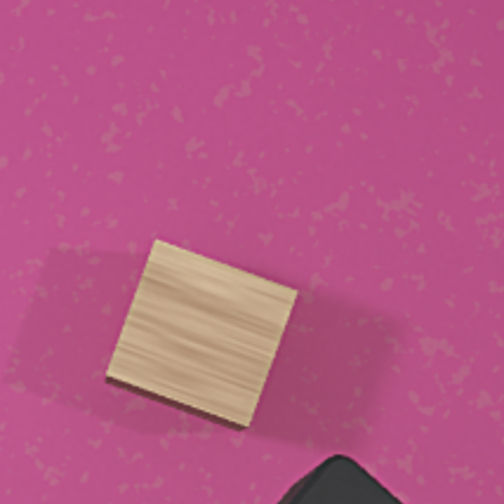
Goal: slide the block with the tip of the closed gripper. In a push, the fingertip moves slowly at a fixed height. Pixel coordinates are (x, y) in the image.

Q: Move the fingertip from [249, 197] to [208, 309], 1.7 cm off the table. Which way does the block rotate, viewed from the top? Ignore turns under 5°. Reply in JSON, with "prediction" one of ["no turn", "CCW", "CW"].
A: {"prediction": "no turn"}
